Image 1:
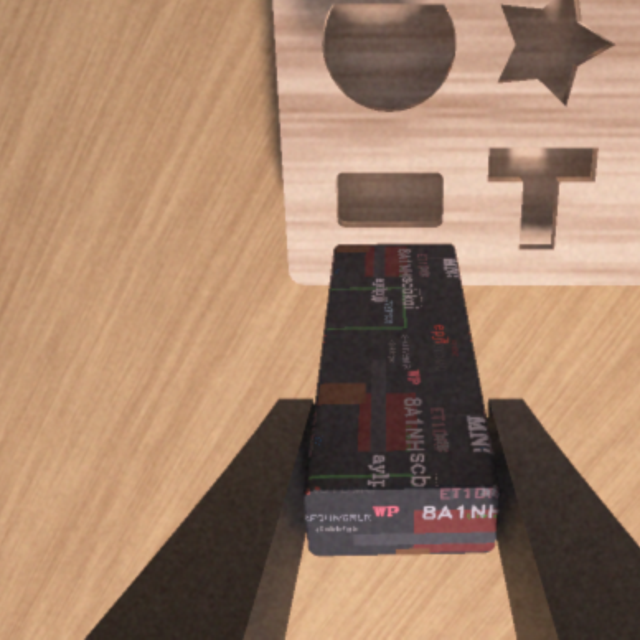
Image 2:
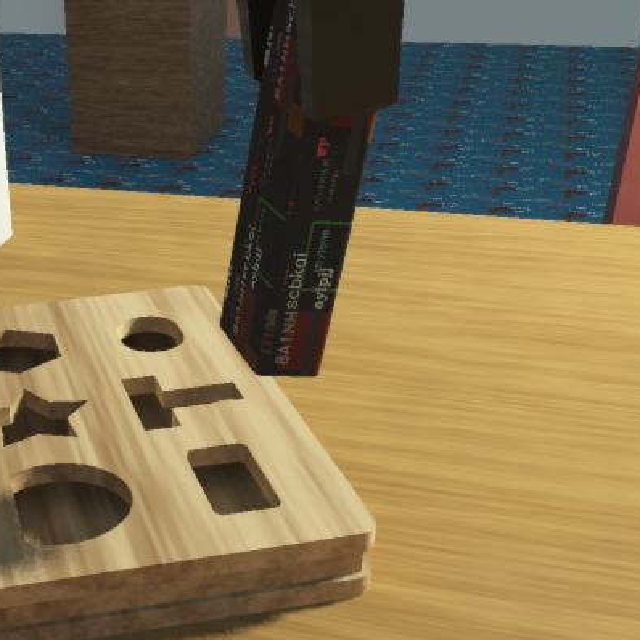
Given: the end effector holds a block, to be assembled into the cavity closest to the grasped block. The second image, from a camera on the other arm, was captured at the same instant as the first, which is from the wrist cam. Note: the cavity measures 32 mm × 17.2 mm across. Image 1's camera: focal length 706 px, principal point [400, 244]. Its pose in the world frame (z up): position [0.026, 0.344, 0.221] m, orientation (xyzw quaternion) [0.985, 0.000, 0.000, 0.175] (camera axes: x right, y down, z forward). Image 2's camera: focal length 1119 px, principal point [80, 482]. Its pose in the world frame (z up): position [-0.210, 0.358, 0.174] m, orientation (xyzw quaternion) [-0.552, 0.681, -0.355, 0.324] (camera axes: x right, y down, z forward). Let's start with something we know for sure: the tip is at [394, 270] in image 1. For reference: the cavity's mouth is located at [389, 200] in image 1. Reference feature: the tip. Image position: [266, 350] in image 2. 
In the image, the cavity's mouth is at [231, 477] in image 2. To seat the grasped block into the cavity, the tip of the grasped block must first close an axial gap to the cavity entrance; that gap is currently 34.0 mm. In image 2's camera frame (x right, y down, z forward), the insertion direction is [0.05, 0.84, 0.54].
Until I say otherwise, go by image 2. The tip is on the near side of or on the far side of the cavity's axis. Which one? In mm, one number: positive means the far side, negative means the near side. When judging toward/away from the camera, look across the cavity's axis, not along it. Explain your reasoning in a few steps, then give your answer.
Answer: Image 2: tip at [266, 350], cavity at [231, 477]
Image 1: tip at [394, 270], cavity at [389, 200]
Let g be the gap along the axis, d the offset away from image 2's camera, and s the offset to the right in image 2
s ≈ 7.7 mm
In image 2 it looks 31.0 mm out along the axis: 0.84 g + 0.54 d - 0.01 s = 31.0
In image 1 it looks 2.1 mm across the axis (right is positive): 0.96 d - 0.27 s = 2.1
Solving: g = 34.2 mm, d = 4.4 mm
Answer: 4.4

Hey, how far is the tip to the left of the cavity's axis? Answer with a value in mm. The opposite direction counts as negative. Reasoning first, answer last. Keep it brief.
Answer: Tip at [266, 350], cavity at [231, 477]
Gap along the axis ≈ 34.0 mm
Pushed straight in, it lands at [261, 469]
Its miss has a component of 30.2 px right
Scale that way ≈ 3.93 px/mm
Offset = 30.2 / 3.93 = 7.7 mm
Answer: -7.7

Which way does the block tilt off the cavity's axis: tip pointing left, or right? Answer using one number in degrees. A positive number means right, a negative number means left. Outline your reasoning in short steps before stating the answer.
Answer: Tip at [266, 350]
50 mm back along its center line: [307, 140]
If it were straight, that would be at [276, 142]
The difference has a component of 32.2 px right
At about 4.64 px/mm, that's 32.2 / 4.64 = 6.9 mm
Its back end leans asin(6.9 / 50) = 8° that way, so its tip points left
Answer: -8

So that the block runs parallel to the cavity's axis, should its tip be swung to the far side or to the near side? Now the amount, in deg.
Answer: far side, 4°
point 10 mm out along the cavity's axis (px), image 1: [389, 210]
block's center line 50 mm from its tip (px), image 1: [398, 402]
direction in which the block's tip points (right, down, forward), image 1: [-0.02, -0.48, 0.87]
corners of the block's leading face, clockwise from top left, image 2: [217, 325], [277, 326], [320, 377], [255, 376]
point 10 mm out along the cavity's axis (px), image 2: [231, 443]
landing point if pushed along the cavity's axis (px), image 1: [395, 227]

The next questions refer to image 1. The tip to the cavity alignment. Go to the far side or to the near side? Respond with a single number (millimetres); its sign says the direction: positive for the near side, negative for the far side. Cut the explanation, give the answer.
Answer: 8.6

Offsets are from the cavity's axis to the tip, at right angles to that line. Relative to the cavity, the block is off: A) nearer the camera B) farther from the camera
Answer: B

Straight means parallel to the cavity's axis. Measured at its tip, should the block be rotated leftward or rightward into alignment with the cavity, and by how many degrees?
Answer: Rightward, 2°

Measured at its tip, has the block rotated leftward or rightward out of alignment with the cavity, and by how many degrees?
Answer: Leftward, 2°
